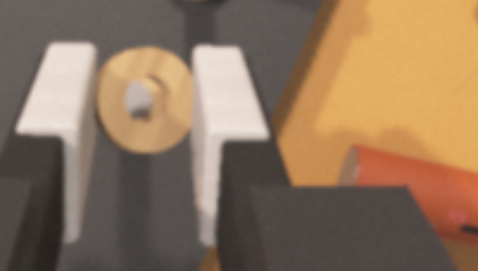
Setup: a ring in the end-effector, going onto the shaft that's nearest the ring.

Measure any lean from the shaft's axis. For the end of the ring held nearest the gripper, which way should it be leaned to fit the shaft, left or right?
left

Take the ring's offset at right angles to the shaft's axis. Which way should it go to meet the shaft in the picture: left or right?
Left

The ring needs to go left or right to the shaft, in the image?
Left
